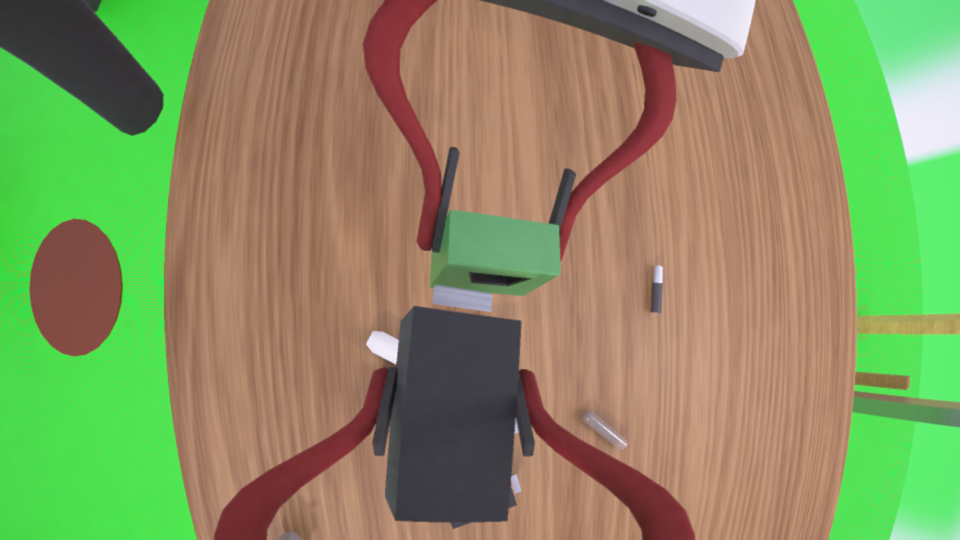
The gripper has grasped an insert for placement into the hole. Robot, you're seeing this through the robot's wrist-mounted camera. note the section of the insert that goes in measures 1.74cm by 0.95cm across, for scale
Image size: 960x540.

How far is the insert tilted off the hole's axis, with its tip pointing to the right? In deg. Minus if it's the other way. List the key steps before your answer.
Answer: Tip at (459, 292)
50 mm back along its center line: (445, 463)
If it were straight, that would be at (455, 463)
The difference has a component of 9.7 px to the left
At about 3.55 px/mm, that's 9.7 / 3.55 = 2.7 mm
Its back end leans asin(2.7 / 50) = 3° that way, so its tip points to the right
Answer: 3
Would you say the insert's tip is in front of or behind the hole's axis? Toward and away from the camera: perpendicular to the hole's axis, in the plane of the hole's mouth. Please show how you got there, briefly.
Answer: Tip at (459, 292), hole at (495, 280)
Gap along the axis ≈ 4.9 mm
Pushed straight in, it lands at (460, 276)
Its miss has a component of 2.8 px toward the viewer
Scale that way ≈ 0.9 px/mm
Offset = 2.8 / 0.9 = 3.1 mm
Answer: In front
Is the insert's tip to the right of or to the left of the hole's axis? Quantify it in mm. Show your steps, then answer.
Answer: Tip at (459, 292), hole at (495, 280)
Gap along the axis ≈ 4.9 mm
Pushed straight in, it lands at (460, 276)
Its miss has a component of 35.4 px to the left
Scale that way ≈ 3.3 px/mm
Offset = 35.4 / 3.3 = 10.7 mm
Answer: Left, 10.7 mm
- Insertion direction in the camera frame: [0.02, -0.96, 0.29]
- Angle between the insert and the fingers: 52 deg
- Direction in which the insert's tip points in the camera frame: [0.07, -0.95, 0.30]
